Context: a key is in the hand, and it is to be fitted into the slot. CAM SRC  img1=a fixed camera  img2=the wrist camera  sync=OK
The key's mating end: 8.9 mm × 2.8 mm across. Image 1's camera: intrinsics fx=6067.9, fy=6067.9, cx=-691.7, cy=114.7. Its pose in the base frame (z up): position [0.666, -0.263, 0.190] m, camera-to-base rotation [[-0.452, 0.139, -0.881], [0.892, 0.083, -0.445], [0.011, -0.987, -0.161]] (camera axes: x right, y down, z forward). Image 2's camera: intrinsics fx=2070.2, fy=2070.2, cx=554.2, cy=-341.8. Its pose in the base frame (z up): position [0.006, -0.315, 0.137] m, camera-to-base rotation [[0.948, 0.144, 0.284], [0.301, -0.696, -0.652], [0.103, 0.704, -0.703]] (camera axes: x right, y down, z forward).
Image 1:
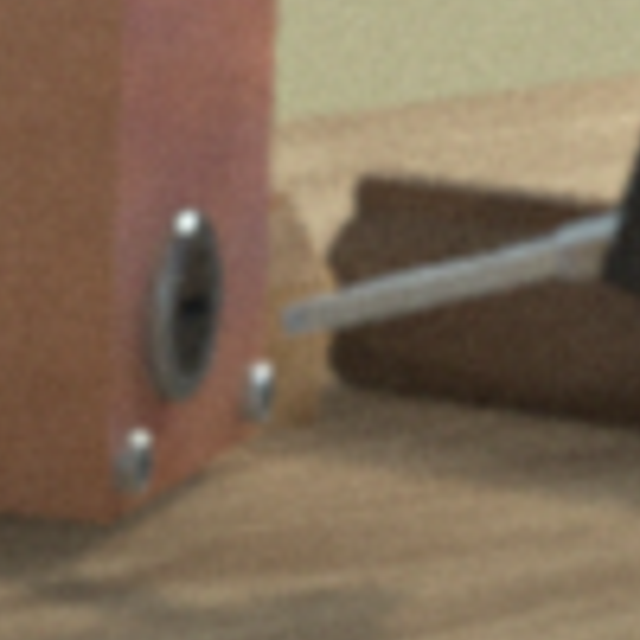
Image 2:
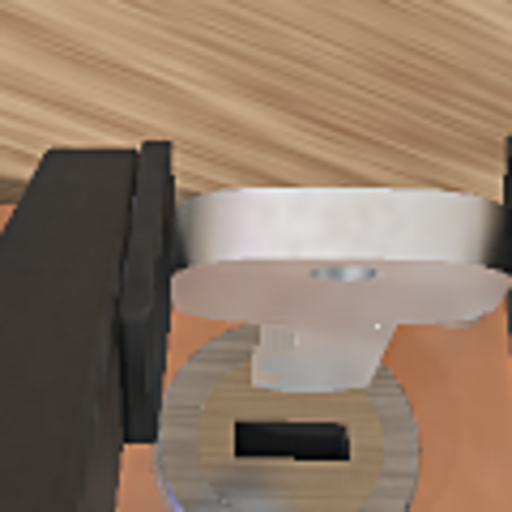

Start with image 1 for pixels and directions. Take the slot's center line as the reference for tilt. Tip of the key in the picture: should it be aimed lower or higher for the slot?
higher

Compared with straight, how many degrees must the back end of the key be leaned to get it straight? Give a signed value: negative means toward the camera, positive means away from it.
-6°

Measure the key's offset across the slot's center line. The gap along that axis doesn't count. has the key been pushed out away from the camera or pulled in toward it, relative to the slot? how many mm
pushed out away from the camera, 1.2 mm

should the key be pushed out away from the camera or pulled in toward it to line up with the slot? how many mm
pulled in toward the camera, 1.2 mm
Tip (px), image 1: x=284, y=320
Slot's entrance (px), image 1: x=193, y=308
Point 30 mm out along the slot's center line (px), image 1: x=461, y=335
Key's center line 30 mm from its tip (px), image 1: x=556, y=255
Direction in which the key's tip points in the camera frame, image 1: [-0.92, 0.24, 0.32]
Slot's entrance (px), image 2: x=291, y=440
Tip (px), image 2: x=306, y=373
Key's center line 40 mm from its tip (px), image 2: x=340, y=260
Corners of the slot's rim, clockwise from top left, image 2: x=234, y=419, x=348, y=424, x=349, y=461, x=234, y=457
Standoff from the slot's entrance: 10.0 mm
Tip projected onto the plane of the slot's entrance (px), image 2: x=277, y=433
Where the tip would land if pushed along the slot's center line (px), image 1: x=196, y=311

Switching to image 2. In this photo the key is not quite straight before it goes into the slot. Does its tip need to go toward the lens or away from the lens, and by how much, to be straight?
Toward the lens, 20°

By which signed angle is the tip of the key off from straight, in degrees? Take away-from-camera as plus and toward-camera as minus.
+20°
